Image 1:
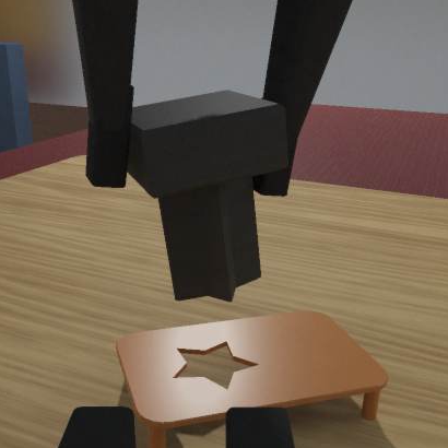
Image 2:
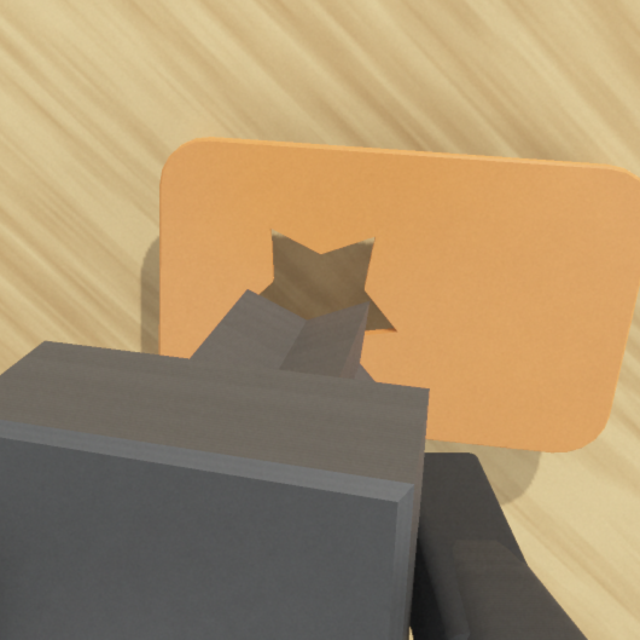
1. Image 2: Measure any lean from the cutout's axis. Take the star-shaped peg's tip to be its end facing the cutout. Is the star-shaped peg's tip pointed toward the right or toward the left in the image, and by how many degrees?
Toward the right, 8°
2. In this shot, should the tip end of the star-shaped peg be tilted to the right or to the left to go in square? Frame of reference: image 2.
It should be tilted to the left.
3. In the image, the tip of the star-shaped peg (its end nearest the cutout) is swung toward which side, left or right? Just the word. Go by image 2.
right
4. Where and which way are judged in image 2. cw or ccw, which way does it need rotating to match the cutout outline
cw
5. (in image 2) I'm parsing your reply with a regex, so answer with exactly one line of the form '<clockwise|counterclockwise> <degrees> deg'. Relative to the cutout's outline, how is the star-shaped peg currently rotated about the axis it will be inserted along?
counterclockwise 3 deg
